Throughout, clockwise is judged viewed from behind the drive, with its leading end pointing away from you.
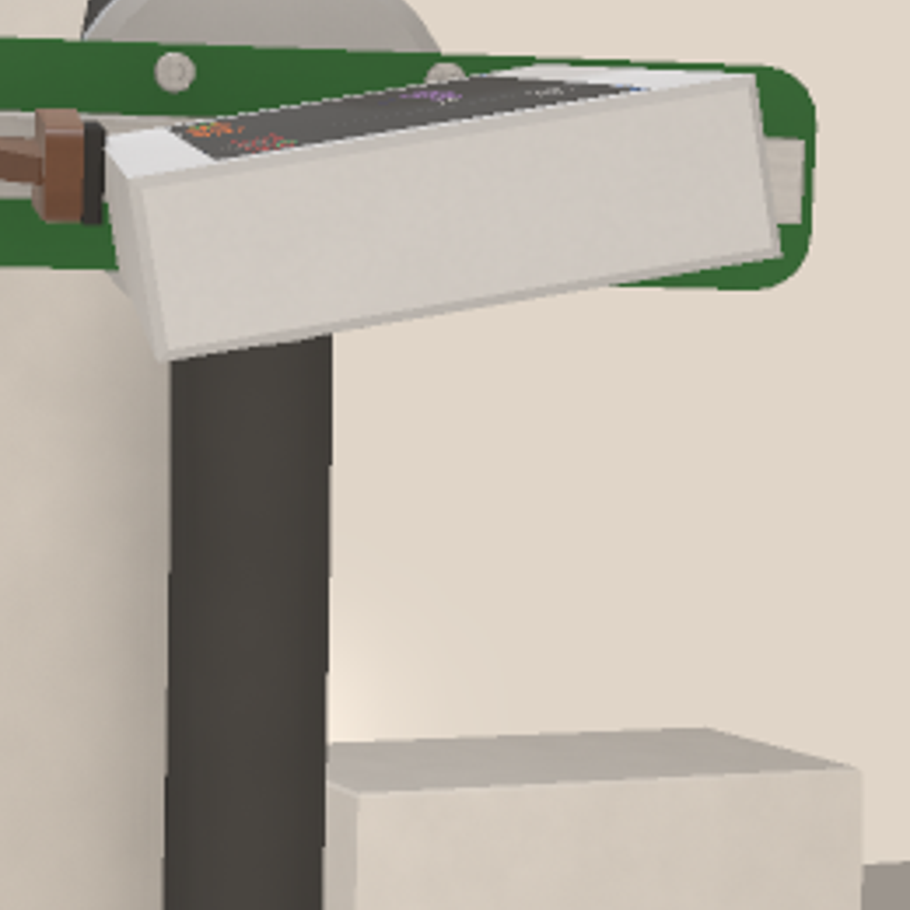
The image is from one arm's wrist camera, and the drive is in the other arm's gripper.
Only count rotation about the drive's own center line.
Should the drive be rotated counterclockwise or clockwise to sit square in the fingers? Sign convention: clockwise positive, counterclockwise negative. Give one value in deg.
-11.4
